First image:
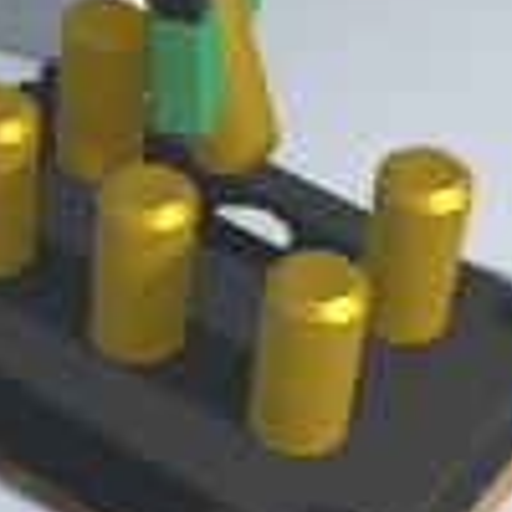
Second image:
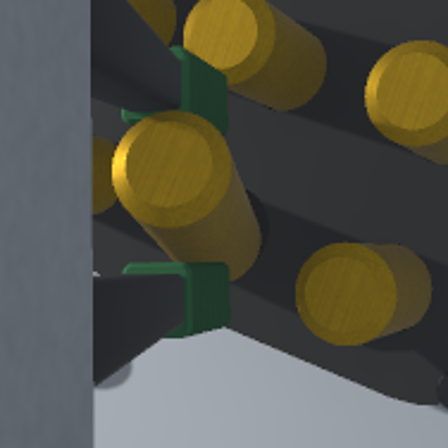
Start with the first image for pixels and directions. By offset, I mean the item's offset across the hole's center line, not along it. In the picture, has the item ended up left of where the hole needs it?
Yes

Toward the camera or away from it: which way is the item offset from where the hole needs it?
Away

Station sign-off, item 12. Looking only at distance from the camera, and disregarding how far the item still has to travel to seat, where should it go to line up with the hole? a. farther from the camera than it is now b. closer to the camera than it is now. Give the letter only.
b

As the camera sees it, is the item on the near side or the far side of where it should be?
the far side

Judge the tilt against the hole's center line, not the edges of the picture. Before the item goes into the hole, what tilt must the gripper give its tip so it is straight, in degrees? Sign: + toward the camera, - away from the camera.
+9°

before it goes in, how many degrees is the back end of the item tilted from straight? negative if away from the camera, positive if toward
+9°

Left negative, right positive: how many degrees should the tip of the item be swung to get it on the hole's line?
-15°

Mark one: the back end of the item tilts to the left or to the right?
left
